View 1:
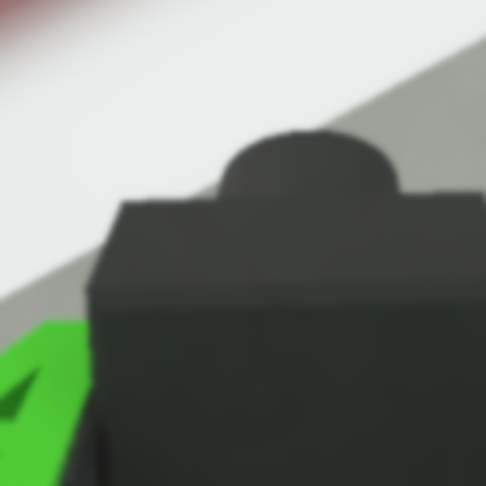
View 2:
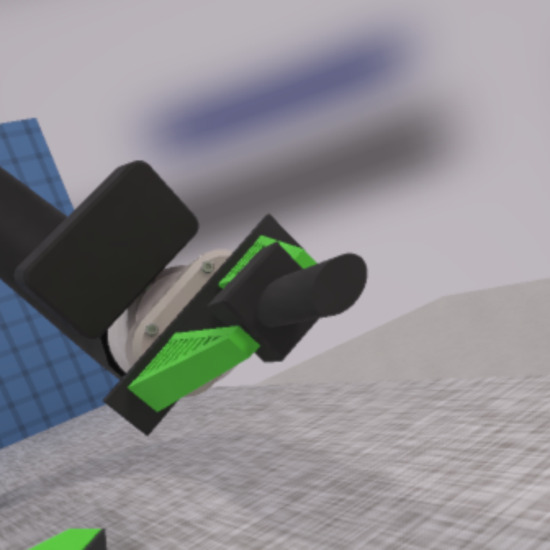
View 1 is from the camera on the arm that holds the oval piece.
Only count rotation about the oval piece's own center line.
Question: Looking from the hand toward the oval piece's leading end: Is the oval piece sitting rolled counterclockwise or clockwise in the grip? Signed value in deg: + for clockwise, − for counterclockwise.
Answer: -2
